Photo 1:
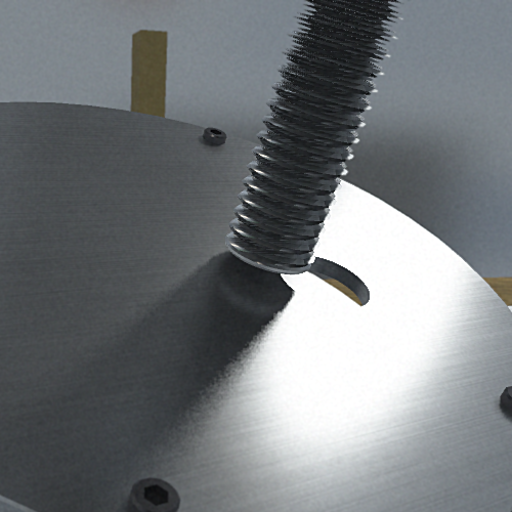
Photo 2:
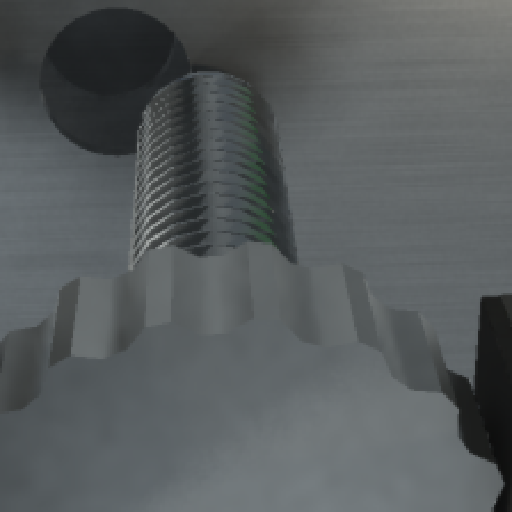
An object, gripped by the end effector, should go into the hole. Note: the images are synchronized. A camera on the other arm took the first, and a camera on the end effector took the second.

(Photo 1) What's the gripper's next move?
Swing the object's back end 8 degrees towards the camera, pivoting on its tip. Move the object 13.6 mm right and 4.4 mm away from the camera. Then slide it straight in.
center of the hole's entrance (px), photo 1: [324, 280]
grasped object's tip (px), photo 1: [267, 255]
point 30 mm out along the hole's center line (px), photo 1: [380, 154]
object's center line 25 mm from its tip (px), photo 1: [305, 141]
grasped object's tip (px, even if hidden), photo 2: [207, 135]
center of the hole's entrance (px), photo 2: [116, 83]
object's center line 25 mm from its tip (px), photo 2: [211, 211]
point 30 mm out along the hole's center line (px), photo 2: [125, 142]
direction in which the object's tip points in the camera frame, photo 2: [-0.02, -0.43, 0.90]
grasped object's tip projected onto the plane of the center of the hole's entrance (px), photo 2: [206, 129]
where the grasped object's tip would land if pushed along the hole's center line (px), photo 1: [262, 266]
